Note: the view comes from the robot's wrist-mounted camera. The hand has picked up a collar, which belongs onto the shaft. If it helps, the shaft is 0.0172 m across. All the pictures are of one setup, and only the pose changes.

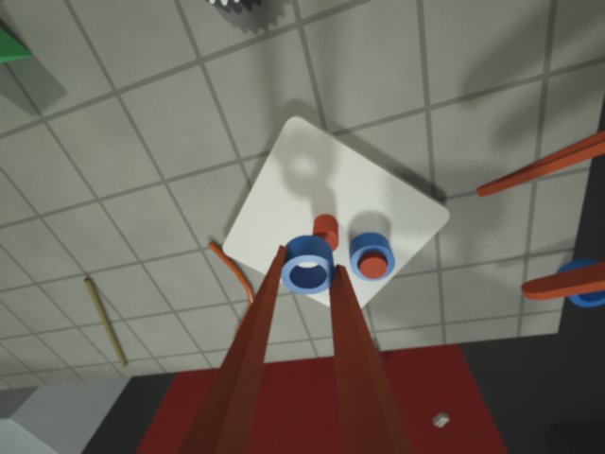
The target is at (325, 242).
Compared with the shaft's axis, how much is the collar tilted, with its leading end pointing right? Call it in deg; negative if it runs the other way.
-6
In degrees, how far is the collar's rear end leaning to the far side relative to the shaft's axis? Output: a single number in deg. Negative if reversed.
+6
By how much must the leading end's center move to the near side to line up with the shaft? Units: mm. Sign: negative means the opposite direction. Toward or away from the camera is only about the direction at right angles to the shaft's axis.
+1
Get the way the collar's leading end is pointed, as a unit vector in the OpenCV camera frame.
[-0.01, -0.57, 0.82]

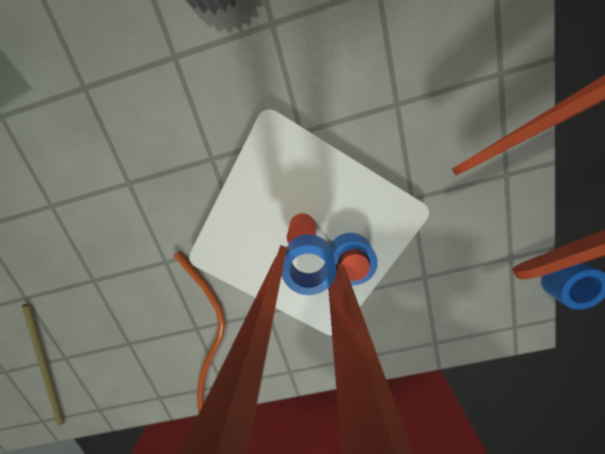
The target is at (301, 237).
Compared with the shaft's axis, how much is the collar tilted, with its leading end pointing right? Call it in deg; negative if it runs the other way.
0
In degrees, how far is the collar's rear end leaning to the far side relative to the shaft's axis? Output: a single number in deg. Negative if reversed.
0
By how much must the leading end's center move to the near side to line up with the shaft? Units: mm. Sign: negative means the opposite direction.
+12
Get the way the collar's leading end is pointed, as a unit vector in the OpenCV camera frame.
[0.03, -0.31, 0.95]

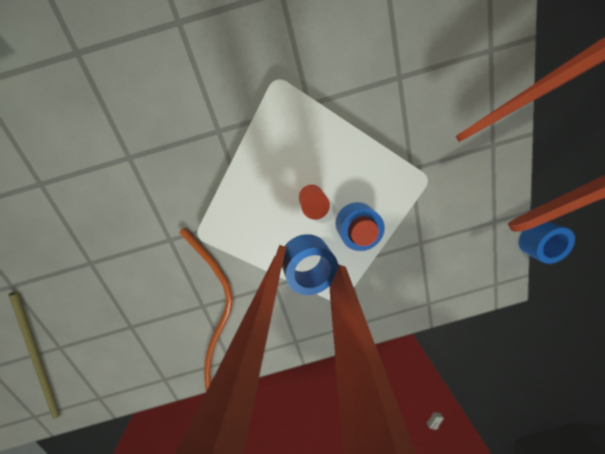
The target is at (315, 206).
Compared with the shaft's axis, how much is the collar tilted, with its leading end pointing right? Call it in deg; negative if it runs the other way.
-8
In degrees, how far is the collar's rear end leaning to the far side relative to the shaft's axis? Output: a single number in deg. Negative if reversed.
+6
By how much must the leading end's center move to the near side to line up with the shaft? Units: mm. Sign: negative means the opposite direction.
+23
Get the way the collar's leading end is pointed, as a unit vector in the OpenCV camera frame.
[-0.24, -0.38, 0.89]

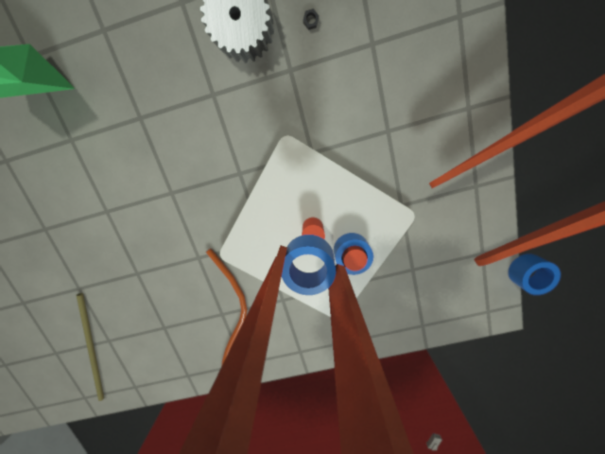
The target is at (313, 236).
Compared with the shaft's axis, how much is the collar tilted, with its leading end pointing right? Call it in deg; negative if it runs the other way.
+2
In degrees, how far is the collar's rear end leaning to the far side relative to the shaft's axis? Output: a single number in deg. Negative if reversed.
+3
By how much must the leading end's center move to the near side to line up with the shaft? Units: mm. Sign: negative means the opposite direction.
-1
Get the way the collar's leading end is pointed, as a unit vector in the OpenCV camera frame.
[0.05, -0.34, 0.94]

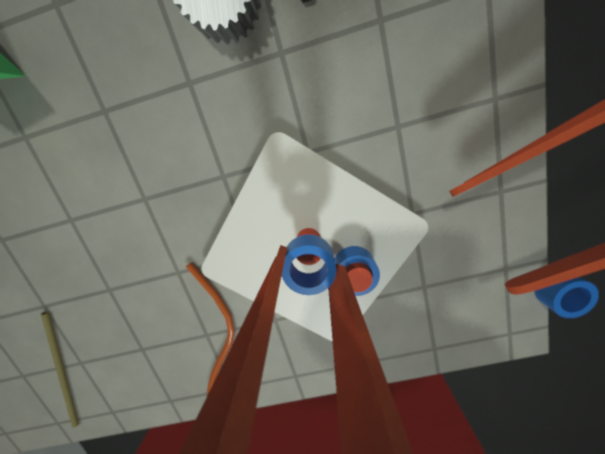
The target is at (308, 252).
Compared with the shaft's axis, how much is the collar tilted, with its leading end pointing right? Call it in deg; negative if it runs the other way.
0
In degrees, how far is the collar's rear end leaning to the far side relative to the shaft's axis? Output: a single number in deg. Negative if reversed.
0
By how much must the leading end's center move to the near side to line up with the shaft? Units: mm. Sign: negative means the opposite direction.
0
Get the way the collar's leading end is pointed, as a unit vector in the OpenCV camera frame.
[0.03, -0.31, 0.95]

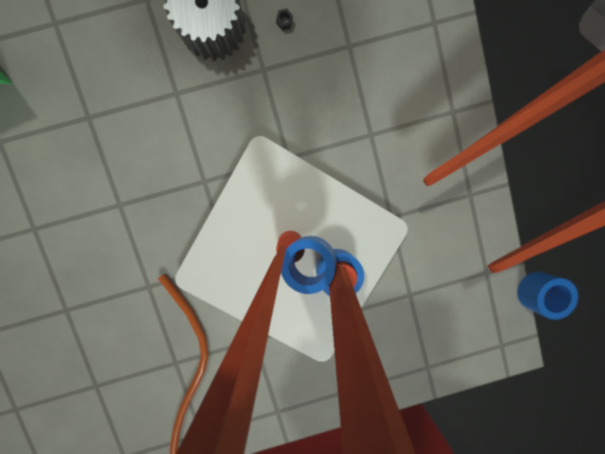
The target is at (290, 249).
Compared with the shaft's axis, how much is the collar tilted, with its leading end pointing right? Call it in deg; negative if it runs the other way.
+12
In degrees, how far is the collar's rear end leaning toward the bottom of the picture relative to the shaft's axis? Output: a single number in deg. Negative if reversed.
0
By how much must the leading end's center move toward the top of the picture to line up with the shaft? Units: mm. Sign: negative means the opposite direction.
+6
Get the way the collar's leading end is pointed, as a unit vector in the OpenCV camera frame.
[0.16, -0.10, 0.98]

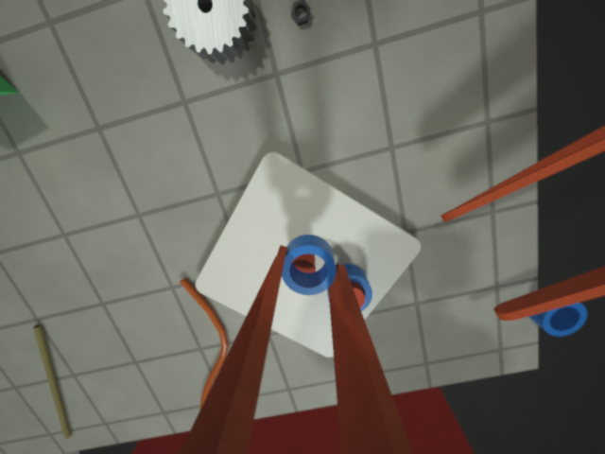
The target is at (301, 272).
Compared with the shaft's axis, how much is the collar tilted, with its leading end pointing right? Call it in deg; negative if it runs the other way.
0
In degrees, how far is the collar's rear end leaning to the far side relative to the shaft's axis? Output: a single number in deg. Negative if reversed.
0
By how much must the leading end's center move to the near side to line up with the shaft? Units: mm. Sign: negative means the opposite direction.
-12
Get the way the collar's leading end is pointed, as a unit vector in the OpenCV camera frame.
[0.03, -0.31, 0.95]
